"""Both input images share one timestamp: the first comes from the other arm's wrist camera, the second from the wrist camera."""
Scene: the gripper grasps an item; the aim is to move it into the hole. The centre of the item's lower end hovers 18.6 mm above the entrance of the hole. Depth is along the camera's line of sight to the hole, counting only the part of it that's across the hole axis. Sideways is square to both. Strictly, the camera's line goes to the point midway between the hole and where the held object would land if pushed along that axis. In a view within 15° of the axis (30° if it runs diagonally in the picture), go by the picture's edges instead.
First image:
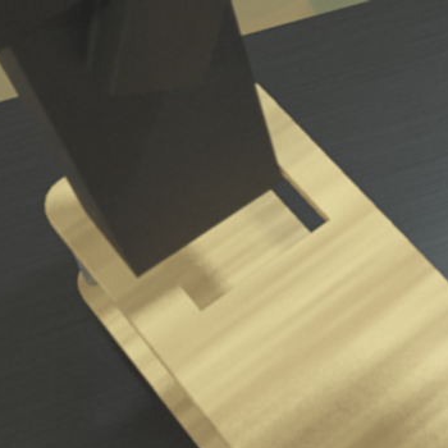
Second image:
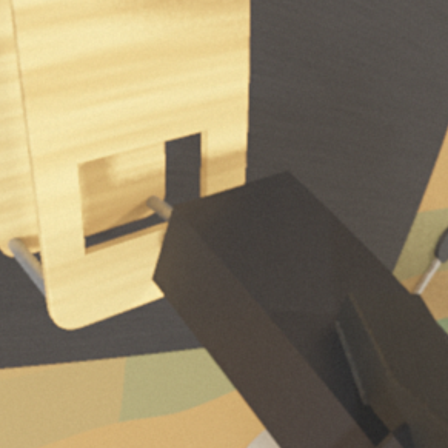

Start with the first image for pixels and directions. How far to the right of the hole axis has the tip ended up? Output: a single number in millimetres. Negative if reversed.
-11
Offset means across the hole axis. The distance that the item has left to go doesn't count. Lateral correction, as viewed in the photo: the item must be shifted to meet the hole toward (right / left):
Right
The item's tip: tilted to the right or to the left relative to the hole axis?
Right
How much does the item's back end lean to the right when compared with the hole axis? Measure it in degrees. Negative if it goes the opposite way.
-11.6
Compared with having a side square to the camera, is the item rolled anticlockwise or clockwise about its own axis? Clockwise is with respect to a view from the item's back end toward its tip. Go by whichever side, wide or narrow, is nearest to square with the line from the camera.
Anticlockwise
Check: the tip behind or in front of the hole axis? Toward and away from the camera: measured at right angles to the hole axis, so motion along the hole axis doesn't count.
In front
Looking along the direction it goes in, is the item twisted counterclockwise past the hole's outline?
No.
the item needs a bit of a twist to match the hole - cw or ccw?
ccw
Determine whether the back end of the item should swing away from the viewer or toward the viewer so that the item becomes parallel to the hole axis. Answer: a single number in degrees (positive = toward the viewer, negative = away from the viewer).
13.3
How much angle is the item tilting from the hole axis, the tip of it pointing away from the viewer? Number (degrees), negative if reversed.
-13.3
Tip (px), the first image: (182, 197)
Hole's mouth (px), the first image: (233, 225)
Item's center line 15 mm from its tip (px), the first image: (161, 148)
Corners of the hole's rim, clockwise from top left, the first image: (134, 231), (262, 146), (330, 219), (201, 311)
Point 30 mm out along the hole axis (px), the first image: (230, 156)
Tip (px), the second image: (221, 224)
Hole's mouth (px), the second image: (147, 191)
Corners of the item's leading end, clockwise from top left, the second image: (172, 205), (288, 170), (259, 238), (151, 279)
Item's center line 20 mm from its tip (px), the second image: (271, 279)
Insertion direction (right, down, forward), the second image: [-0.42, -0.46, 0.78]
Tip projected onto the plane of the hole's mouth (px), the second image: (180, 195)
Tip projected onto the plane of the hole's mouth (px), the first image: (188, 237)
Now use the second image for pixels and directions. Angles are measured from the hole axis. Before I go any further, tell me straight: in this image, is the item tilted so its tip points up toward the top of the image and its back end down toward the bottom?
Yes
